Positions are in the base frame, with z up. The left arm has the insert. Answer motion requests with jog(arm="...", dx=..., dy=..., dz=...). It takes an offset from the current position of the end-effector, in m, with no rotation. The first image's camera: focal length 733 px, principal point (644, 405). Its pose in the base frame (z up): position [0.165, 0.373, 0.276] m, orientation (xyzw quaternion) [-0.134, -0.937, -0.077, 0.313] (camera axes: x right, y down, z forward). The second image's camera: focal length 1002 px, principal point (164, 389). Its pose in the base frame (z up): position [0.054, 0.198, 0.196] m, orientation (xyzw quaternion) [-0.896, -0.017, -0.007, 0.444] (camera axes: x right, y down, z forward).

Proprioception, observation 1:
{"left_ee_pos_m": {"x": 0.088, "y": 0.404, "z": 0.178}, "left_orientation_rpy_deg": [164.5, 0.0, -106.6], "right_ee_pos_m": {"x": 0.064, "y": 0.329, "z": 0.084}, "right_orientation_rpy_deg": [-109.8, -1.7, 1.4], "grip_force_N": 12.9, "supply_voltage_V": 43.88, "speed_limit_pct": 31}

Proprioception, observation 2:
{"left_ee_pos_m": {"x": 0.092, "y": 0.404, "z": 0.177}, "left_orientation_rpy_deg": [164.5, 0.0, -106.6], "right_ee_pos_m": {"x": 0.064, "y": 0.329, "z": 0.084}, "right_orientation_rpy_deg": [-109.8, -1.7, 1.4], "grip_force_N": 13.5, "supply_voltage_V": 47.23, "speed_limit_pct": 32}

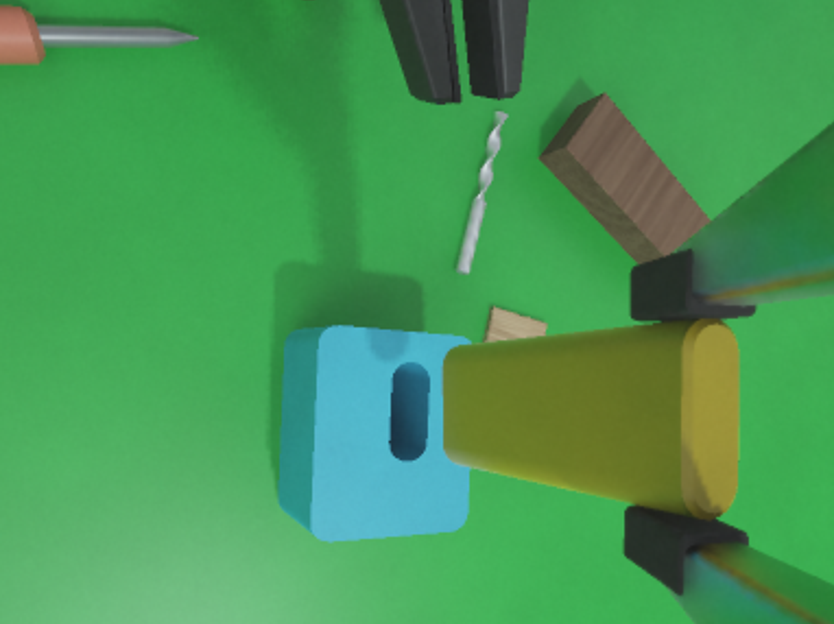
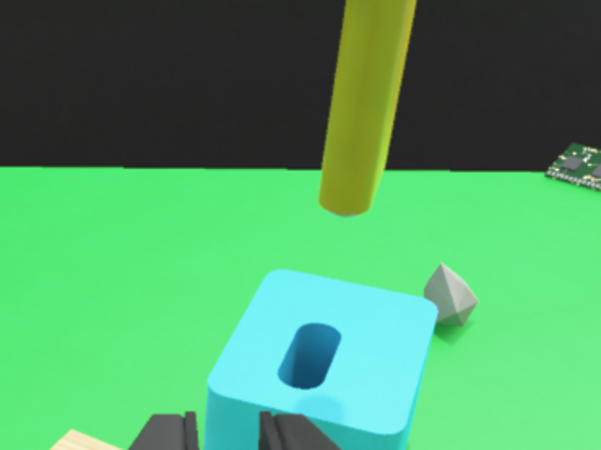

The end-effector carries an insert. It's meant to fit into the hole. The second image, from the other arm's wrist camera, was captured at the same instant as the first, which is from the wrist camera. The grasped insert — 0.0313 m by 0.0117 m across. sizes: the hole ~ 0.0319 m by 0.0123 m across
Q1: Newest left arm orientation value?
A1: [164.5, 0.0, -106.6]
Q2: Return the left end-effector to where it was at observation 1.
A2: jog(arm="left", dx=-0.004, dy=0.000, dz=0.001)
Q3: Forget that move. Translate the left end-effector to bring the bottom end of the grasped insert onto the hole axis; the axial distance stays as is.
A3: jog(arm="left", dx=-0.003, dy=0.006, dz=0.000)
